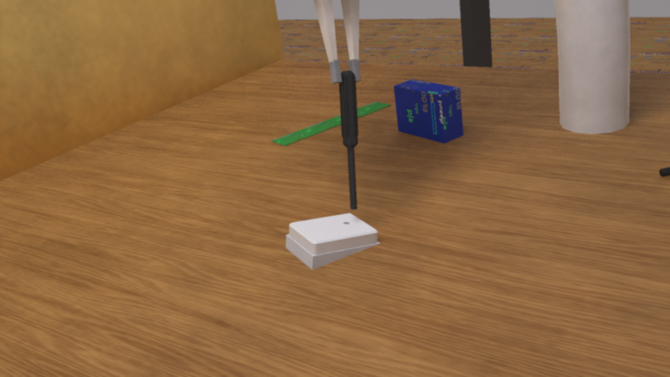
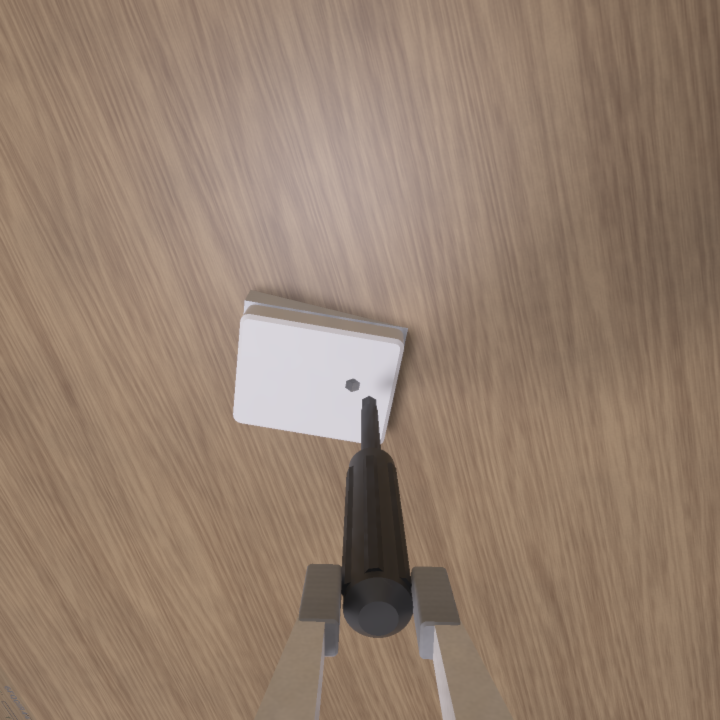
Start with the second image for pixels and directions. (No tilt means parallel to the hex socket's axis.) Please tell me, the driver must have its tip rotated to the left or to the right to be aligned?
To the right.
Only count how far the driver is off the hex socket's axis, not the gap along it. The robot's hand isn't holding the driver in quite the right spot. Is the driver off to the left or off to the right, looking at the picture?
It's off to the right.
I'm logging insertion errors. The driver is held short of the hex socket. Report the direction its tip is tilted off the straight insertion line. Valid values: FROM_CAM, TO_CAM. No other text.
FROM_CAM
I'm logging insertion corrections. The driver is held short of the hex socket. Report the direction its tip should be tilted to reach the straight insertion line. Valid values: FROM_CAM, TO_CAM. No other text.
TO_CAM
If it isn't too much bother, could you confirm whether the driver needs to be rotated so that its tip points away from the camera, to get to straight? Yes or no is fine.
No
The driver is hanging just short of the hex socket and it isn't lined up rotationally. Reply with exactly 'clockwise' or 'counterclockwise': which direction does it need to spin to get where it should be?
clockwise
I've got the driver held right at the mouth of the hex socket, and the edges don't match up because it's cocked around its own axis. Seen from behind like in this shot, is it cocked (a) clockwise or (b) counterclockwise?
b
